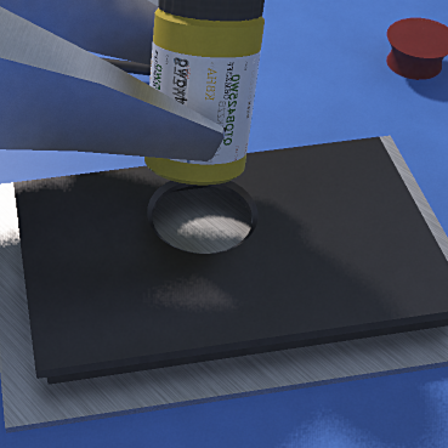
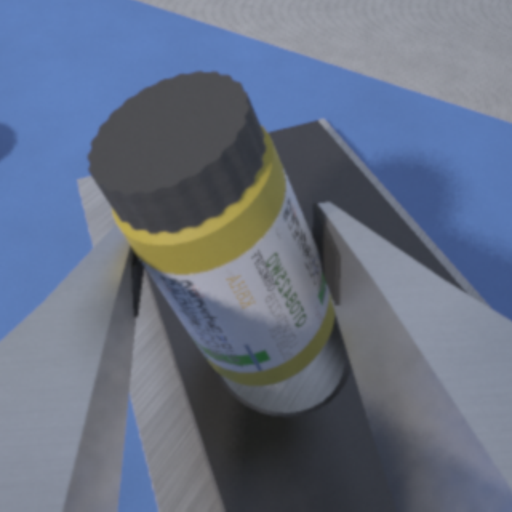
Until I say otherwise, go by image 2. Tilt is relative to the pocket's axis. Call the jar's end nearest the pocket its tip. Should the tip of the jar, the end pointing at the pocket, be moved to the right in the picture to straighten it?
No
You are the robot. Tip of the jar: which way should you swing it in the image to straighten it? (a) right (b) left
b
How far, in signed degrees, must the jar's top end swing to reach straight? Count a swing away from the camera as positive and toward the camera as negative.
+5°
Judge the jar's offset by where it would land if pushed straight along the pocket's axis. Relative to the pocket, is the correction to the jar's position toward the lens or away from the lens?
Away from the lens
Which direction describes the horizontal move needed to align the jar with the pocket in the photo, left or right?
Right
